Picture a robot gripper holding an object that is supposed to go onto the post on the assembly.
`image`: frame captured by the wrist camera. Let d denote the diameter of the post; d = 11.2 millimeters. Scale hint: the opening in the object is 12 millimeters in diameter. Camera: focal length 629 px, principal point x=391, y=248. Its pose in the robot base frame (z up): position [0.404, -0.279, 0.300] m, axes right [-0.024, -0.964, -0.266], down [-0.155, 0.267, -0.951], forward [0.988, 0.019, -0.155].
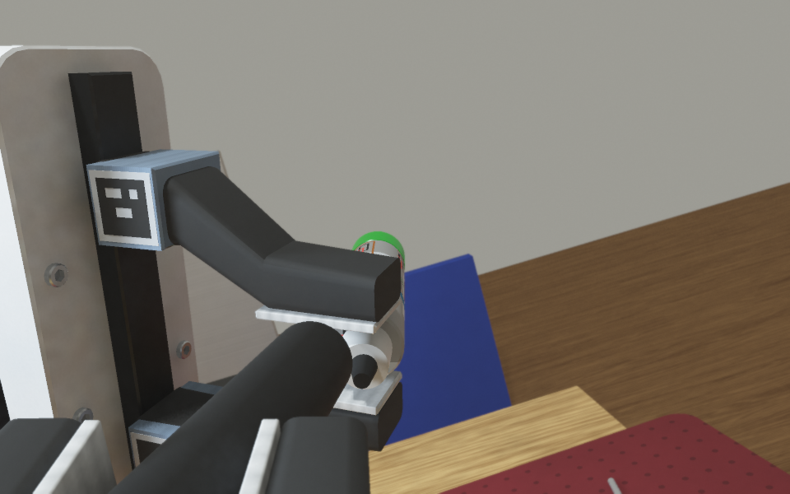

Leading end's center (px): x=312, y=360
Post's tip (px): x=361, y=381
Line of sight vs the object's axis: 24.6°
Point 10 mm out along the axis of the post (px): x=358, y=409
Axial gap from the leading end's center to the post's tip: 4.5 mm
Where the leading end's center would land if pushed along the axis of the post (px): x=316, y=349
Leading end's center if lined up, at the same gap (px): x=360, y=393
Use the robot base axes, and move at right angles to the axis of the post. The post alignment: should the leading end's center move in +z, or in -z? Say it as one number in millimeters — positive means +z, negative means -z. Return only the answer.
-8.6
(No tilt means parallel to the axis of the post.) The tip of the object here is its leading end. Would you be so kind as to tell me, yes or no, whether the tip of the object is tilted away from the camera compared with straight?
Yes
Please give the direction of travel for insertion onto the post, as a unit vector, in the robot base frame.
[0.99, -0.08, 0.12]
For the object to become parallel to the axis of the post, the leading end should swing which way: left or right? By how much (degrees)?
Left, 8.7°
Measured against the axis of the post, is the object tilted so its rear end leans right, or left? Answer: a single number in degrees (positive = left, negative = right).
8.7
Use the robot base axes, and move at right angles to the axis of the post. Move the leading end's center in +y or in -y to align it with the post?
-y
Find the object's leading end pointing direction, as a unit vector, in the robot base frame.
[0.99, -0.16, -0.04]
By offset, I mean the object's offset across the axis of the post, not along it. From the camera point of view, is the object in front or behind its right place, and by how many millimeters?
In front, 4.7 mm
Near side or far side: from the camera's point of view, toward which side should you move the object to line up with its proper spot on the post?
Far side
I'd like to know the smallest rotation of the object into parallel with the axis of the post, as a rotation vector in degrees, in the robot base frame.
[-1, -9, 5]
